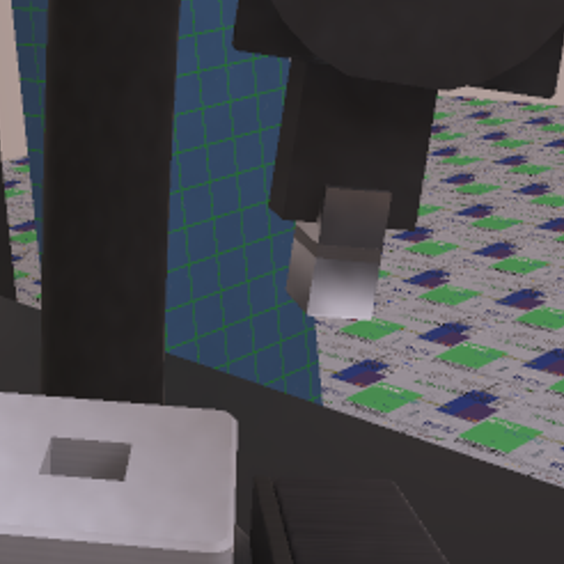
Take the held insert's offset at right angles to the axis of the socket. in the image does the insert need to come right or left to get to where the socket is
left
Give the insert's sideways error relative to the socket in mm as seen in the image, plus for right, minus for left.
+16.4 mm
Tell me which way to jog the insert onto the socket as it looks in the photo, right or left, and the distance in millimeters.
Left, 16.4 millimeters
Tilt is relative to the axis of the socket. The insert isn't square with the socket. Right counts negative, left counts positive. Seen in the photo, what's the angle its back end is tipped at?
-5°
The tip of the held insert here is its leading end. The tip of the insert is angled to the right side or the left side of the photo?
It is angled to the left side.
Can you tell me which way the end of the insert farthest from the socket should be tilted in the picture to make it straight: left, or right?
Left
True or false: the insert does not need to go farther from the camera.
True
